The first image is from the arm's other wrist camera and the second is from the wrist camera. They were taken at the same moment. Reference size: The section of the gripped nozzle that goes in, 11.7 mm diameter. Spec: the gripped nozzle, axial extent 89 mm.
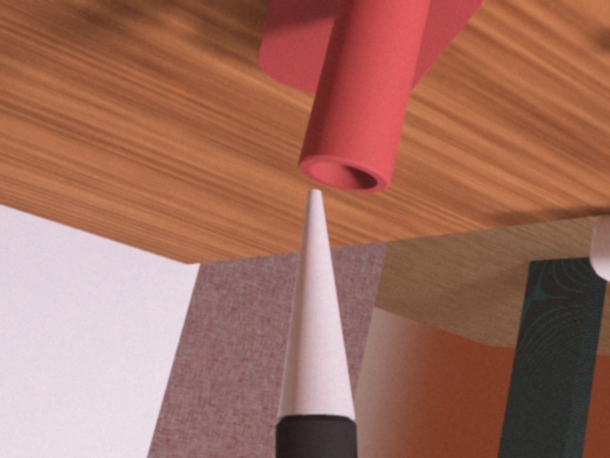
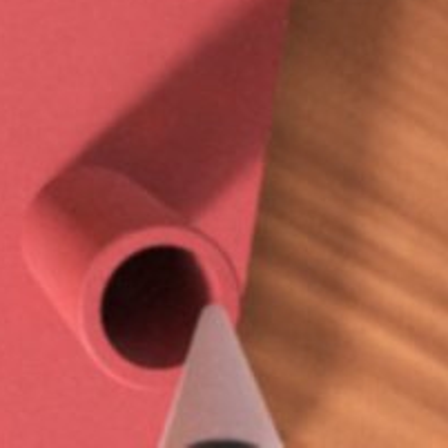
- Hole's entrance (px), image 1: (343, 176)
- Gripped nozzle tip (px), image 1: (314, 192)
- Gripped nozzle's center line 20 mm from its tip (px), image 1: (315, 305)
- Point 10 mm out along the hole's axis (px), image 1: (330, 231)
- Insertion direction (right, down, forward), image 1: [0.23, -0.95, 0.22]
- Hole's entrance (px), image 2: (161, 307)
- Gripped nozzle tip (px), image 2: (214, 316)
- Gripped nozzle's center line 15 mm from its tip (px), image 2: (217, 382)
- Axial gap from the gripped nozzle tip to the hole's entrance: 0.40 cm
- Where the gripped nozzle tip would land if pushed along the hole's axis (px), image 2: (203, 306)
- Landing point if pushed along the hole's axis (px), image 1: (319, 170)

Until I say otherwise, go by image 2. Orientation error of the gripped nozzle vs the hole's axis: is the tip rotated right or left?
Right

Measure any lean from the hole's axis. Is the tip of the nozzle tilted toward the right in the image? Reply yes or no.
yes

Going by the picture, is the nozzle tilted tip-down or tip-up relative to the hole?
tip-up

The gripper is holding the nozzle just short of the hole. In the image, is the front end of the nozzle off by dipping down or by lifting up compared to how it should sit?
up

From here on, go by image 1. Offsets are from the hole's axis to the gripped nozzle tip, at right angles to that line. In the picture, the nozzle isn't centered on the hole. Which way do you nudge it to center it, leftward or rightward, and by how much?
Rightward, 4.2 mm

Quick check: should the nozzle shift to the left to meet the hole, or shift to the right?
It should shift to the right.
